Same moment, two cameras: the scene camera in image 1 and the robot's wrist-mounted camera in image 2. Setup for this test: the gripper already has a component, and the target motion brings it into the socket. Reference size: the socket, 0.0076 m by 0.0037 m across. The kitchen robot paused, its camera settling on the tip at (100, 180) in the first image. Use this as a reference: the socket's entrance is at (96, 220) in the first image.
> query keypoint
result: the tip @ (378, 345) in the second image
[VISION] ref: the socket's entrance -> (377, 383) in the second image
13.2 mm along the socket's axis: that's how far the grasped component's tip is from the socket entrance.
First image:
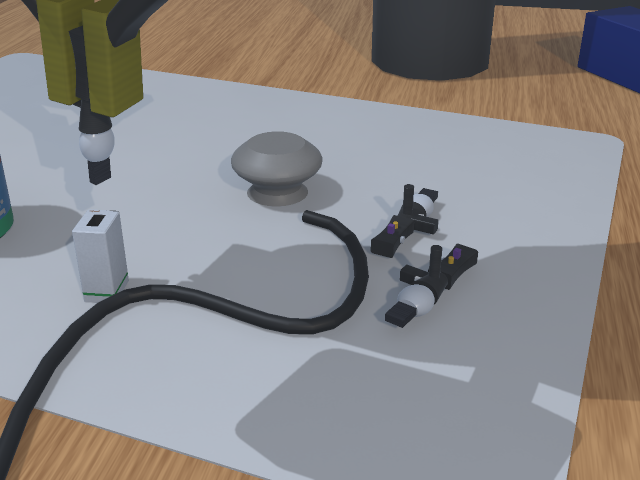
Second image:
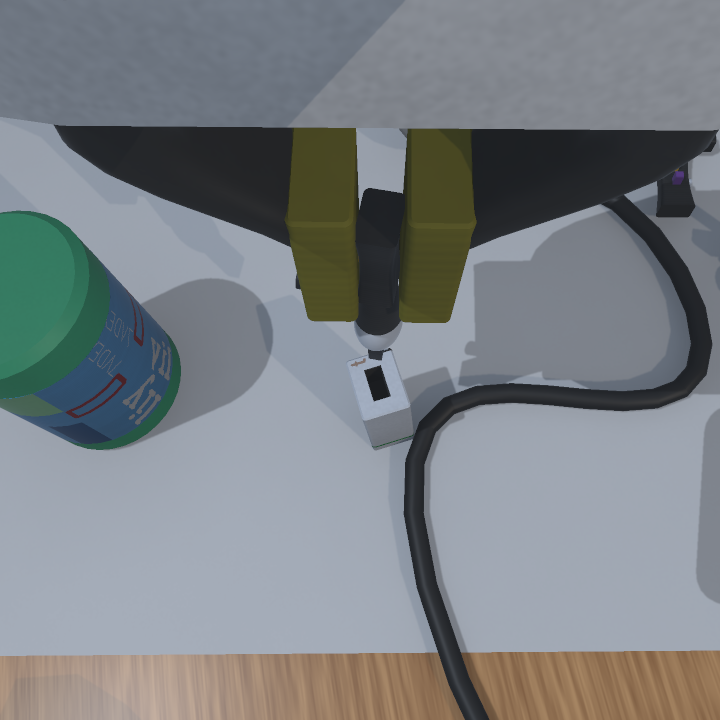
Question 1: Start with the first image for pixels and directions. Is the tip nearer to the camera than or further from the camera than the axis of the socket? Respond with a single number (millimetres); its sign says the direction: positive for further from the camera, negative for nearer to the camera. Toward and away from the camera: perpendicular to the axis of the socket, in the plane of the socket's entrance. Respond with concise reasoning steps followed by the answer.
The first image: tip at (100, 180), socket at (96, 220)
The second image: tip at (378, 345), socket at (377, 383)
Let g be the gap along the axis, d the offset away from the first image's camera, and s the offset to the right in the first image
s ≈ 3.3 mm
In the first image it looks 12.6 mm out along the axis: 0.88 g + 0.47 d = 12.6
In the second image it looks 7.6 mm out along the axis: 0.34 g + 0.84 d + 0.42 s = 7.6
Solving: g = 13.2 mm, d = 2.0 mm
Answer: +2.0
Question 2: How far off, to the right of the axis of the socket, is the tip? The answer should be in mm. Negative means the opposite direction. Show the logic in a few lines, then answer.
Tip at (100, 180), socket at (96, 220)
Gap along the axis ≈ 13.2 mm
Pushed straight in, it lands at (105, 216)
Its miss has a component of 10.4 px to the right
Scale that way ≈ 3.15 px/mm
Offset = 10.4 / 3.15 = 3.3 mm
Answer: +3.3
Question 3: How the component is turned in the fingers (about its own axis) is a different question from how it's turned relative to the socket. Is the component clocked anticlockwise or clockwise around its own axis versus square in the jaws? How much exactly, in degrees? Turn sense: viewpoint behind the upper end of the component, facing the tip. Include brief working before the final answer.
Across its tip, its midline runs from (92, 184) to (108, 176)
Square in the fingers, that would run from (94, 184) to (106, 175)
So it's rolled about 10° clockwise
Answer: 10 degrees clockwise
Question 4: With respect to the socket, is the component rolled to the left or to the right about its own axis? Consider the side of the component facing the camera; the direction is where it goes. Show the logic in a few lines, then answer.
Across its tip, its midline runs from (92, 184) to (108, 176)
Matched to the socket, that would run from (97, 185) to (103, 175)
So it's rolled about 28° to the left
Answer: left
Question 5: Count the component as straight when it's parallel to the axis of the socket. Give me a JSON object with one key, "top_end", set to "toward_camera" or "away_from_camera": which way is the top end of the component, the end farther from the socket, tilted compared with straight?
{"top_end": "toward_camera"}
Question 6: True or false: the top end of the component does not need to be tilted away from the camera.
False
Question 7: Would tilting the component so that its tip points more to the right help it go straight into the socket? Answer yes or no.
yes
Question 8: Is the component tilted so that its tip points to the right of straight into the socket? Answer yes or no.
no
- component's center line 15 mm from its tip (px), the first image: (96, 138)
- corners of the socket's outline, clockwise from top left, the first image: (94, 214), (105, 215), (97, 226), (86, 225)
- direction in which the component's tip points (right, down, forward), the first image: [-0.07, 0.83, 0.55]
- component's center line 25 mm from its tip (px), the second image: (378, 294)
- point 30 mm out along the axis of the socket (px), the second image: (363, 328)
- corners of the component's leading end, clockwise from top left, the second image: (374, 329), (387, 332), (381, 361), (368, 358)
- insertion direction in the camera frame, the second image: [0.11, 0.37, 0.92]
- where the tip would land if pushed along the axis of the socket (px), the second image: (382, 367)
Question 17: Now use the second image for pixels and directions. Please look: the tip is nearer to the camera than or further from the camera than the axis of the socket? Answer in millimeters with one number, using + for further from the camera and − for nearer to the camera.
+3.3
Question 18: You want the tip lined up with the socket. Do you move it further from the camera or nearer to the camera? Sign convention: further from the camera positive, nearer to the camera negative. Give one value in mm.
-3.3
